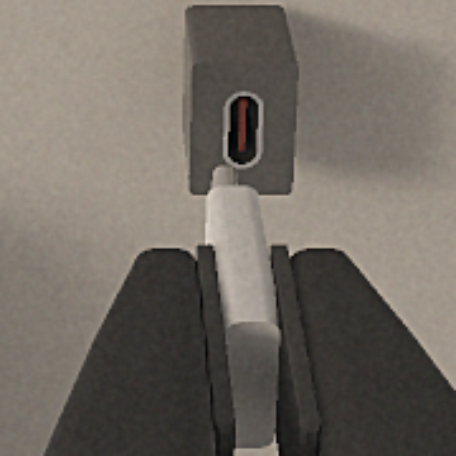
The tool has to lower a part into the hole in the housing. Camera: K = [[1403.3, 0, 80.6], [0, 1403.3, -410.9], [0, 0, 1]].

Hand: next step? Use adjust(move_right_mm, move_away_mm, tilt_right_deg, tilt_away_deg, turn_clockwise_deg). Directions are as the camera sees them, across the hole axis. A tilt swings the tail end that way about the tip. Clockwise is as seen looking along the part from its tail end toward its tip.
adjust(3.2, -0.3, 0, 1, 0)

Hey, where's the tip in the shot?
(223, 197)

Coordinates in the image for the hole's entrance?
(243, 130)

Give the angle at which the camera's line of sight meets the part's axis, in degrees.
39

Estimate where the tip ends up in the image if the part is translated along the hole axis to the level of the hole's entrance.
(214, 135)
